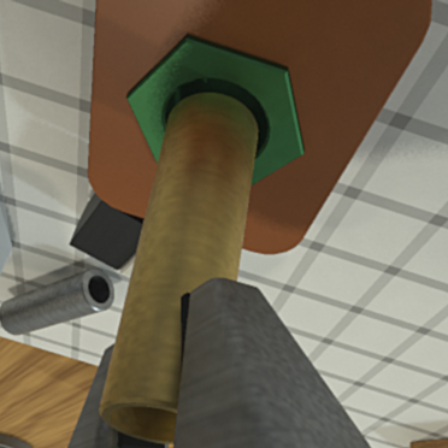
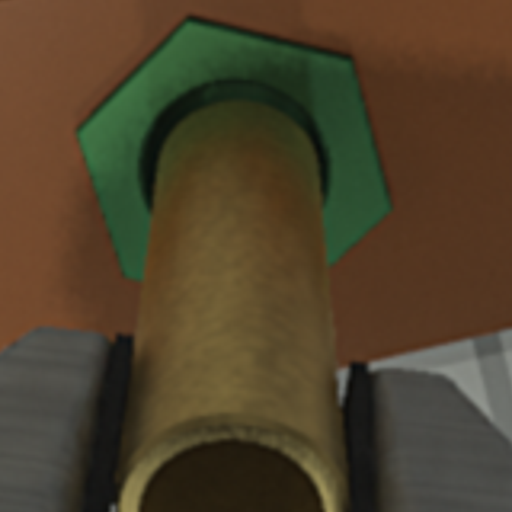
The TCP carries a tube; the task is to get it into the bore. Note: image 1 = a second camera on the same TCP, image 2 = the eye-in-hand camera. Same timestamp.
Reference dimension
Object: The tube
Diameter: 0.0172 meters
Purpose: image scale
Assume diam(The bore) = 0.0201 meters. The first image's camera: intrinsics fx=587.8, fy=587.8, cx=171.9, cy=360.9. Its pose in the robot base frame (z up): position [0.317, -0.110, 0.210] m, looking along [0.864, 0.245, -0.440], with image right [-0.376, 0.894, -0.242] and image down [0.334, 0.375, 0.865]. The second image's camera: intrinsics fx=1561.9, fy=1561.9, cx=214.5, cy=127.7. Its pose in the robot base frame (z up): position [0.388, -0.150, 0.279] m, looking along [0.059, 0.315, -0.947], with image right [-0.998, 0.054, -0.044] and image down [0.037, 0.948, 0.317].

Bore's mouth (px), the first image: x=215, y=127
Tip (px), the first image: x=212, y=131
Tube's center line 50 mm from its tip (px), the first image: x=167, y=367
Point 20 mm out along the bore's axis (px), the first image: x=191, y=205
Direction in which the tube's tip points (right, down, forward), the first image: [0.17, -0.89, 0.44]
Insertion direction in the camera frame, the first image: [0.24, -0.86, 0.44]
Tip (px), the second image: x=238, y=175
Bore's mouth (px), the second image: x=234, y=172
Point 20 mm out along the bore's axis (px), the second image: x=227, y=243
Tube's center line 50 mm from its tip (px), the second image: x=232, y=443
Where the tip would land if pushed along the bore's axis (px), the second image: x=238, y=168
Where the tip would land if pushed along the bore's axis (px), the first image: x=214, y=124

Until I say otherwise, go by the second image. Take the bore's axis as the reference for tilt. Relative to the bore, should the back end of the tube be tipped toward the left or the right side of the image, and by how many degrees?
Toward the left side, 2 degrees

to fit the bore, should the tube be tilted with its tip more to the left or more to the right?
right

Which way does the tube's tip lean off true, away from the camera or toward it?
Toward

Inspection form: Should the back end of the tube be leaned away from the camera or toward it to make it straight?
The back end should be leaned 4° toward the camera.
